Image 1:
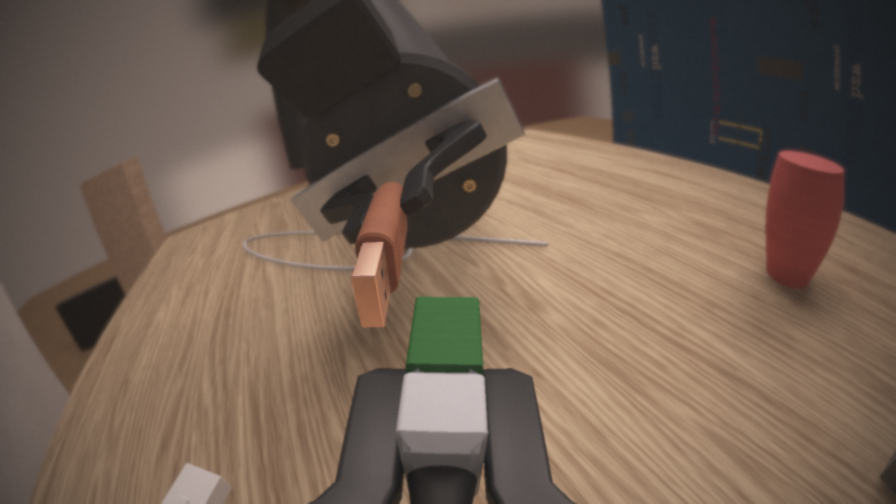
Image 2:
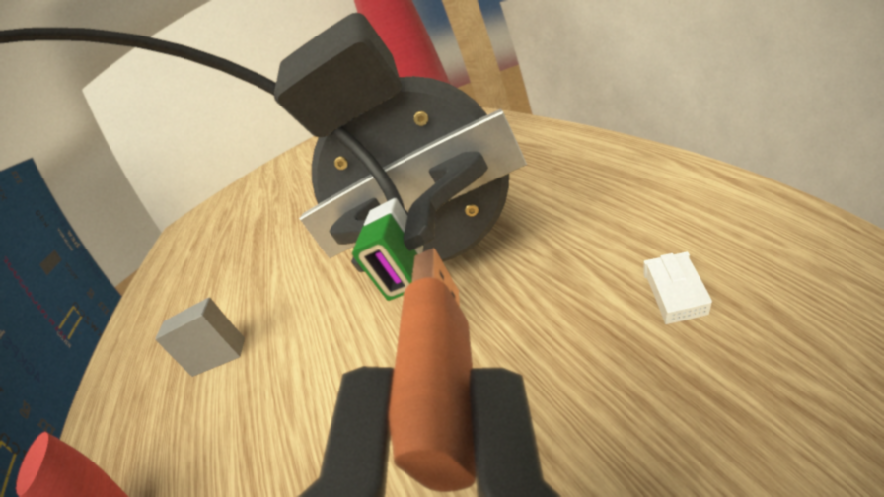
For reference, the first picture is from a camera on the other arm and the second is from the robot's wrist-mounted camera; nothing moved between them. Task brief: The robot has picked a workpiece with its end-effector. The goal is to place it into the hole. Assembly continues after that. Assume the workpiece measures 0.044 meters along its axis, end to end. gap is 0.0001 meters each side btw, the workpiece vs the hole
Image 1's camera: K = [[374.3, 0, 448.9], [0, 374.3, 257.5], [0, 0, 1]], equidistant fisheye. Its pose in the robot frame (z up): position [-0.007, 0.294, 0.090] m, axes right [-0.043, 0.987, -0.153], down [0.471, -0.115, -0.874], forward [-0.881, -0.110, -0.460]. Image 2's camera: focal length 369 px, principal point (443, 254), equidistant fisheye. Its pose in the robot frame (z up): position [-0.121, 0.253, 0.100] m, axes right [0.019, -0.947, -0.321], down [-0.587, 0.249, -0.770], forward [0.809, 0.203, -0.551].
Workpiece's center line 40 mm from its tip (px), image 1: (391, 209)
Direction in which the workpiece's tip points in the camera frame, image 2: [-0.01, -0.51, 0.86]
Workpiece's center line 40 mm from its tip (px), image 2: (436, 445)
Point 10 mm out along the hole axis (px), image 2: (378, 297)

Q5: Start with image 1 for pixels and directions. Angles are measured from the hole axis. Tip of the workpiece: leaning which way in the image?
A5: Right

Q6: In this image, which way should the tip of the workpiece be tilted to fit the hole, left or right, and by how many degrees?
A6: Left, 3 degrees
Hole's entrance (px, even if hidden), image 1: (447, 339)
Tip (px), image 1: (368, 303)

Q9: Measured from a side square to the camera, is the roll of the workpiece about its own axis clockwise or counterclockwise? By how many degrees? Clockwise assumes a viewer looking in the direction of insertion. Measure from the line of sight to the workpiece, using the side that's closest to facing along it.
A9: Clockwise, 19°
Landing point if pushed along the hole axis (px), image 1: (357, 338)
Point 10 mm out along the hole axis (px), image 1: (448, 300)

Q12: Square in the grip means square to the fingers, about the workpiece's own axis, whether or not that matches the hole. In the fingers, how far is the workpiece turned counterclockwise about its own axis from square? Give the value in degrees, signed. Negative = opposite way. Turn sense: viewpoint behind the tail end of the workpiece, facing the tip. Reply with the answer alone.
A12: 27
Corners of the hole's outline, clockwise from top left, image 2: (363, 256), (379, 248), (406, 286), (390, 292)

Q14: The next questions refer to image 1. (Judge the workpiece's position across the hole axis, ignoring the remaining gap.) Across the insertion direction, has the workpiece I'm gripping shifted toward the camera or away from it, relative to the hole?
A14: It has shifted away from the camera.

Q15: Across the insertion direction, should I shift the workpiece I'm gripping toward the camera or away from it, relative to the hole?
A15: I should shift it toward the camera.
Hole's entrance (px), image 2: (385, 271)

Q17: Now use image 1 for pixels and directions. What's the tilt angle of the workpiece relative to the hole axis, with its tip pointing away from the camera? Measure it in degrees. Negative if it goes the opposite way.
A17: 0

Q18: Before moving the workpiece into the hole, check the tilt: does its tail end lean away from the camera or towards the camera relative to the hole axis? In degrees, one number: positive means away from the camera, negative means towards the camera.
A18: 0
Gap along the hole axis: 9 mm
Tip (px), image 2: (437, 273)
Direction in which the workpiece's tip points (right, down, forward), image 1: [0.03, 0.53, -0.85]
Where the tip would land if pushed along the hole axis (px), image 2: (438, 250)
